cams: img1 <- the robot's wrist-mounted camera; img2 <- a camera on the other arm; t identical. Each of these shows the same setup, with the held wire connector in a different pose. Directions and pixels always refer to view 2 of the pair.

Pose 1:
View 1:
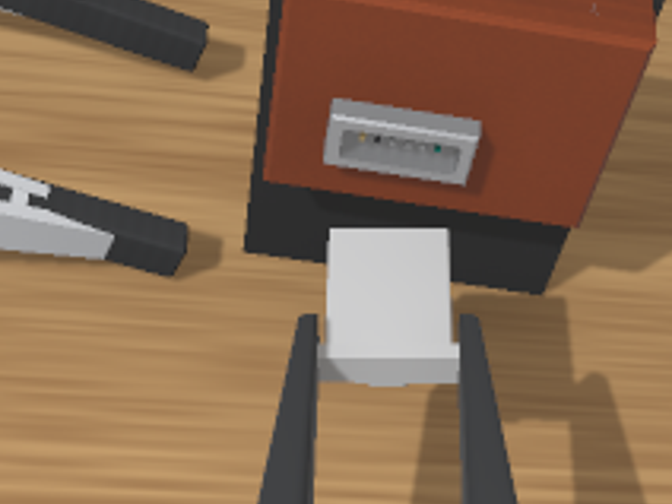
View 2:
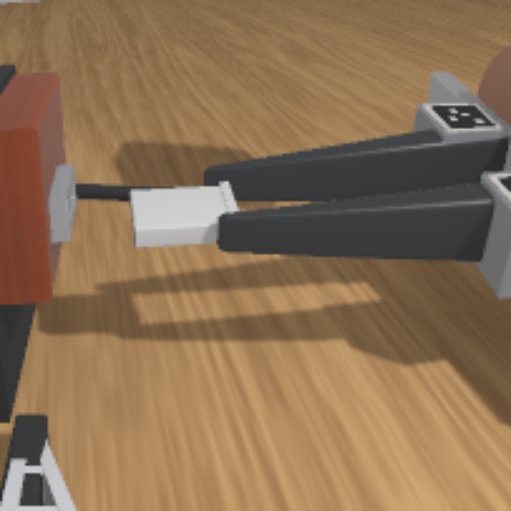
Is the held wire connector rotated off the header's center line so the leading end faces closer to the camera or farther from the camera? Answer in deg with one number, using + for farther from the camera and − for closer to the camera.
-3
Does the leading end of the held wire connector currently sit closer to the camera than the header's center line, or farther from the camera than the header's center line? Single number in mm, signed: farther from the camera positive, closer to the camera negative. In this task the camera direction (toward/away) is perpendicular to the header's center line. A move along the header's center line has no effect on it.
1.3
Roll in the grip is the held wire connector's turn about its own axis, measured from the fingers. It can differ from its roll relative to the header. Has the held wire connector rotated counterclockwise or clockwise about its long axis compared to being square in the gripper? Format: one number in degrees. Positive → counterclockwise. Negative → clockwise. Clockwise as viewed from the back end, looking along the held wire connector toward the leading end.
0
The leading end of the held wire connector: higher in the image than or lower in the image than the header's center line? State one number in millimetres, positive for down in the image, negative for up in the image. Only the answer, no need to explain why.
3.7
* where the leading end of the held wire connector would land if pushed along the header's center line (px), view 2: [73, 220]
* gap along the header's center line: 11.6 mm

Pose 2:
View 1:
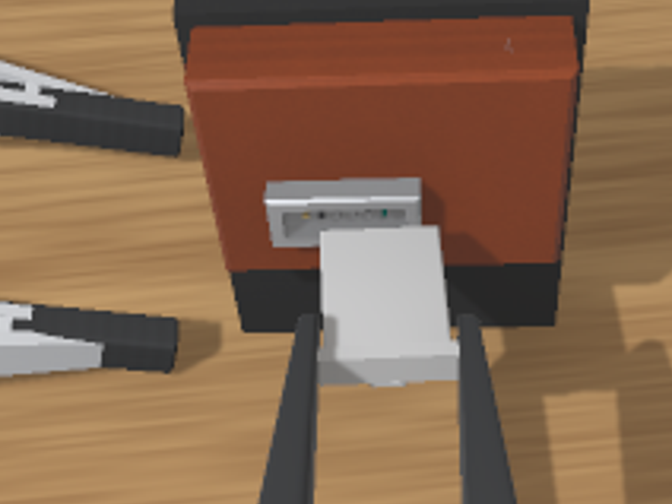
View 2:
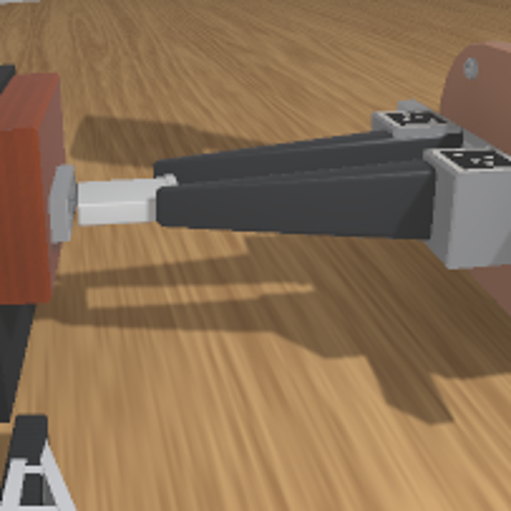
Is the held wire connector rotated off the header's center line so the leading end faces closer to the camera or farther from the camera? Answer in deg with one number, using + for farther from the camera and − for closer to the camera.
-4
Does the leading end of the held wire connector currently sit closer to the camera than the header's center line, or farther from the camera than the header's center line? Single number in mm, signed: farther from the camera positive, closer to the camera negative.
4.7
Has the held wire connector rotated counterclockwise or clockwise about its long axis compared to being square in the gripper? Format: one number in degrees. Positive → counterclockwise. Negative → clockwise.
0
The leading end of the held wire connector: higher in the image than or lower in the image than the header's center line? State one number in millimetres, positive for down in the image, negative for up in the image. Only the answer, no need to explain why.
0.4
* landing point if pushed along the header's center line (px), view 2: [74, 203]
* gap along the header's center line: 0.6 mm

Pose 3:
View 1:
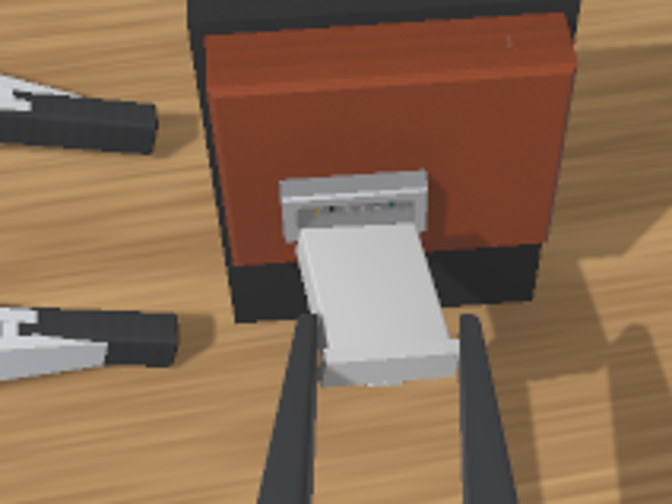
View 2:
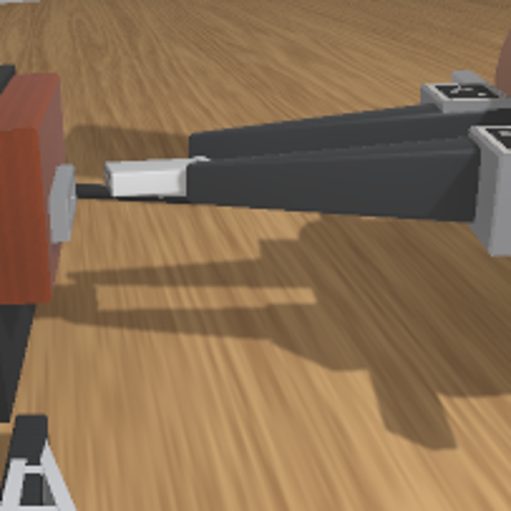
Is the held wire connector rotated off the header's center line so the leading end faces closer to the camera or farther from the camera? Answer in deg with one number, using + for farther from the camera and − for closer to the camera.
-7
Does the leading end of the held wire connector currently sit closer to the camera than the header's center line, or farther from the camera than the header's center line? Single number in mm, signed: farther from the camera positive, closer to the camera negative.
-2.1
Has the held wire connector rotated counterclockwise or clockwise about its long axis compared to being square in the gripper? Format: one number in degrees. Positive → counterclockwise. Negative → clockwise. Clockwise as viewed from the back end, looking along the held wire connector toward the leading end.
-11
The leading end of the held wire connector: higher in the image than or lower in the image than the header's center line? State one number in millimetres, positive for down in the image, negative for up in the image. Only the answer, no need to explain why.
-4.1
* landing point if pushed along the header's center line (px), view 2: [70, 180]
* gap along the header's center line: 7.2 mm

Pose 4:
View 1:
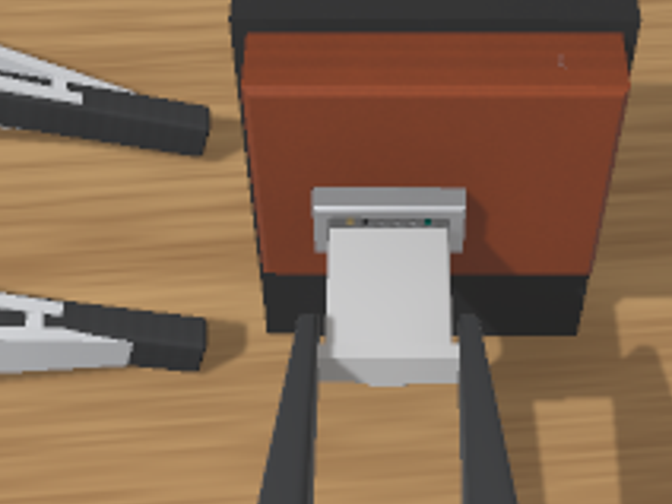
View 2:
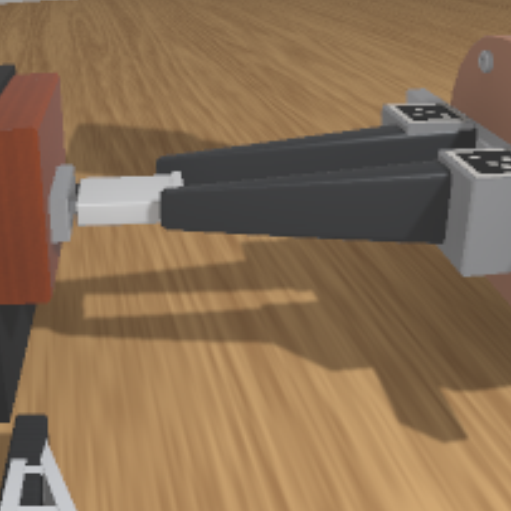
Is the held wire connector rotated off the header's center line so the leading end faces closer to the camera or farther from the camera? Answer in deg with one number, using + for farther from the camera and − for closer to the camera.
0
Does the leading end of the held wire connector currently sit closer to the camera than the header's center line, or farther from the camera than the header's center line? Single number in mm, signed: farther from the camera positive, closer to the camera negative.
0.0
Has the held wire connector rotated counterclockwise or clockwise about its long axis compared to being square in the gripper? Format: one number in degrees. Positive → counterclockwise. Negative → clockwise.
0
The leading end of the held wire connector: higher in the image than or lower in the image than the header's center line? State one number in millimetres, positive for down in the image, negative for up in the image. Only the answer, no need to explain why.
0.0
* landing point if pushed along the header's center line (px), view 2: [72, 201]
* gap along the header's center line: 1.2 mm
